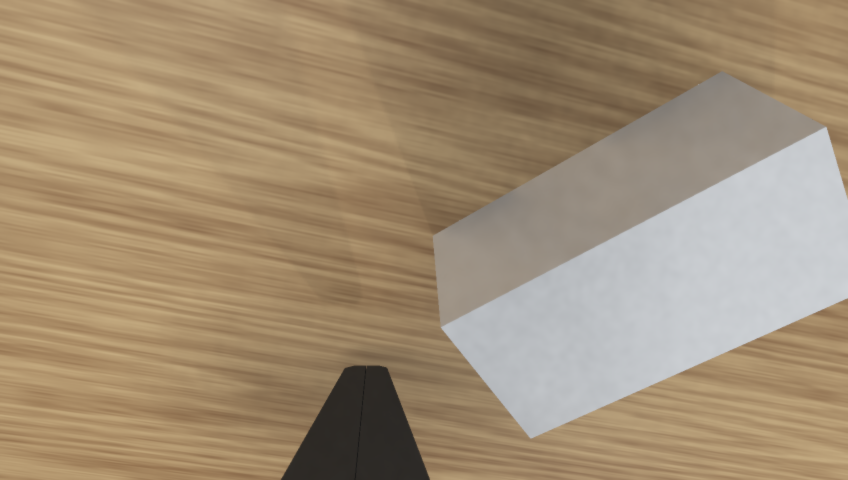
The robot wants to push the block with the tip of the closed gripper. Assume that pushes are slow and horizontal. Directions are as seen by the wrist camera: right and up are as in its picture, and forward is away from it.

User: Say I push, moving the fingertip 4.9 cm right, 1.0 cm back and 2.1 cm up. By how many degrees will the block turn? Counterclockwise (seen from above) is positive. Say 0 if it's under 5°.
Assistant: 16
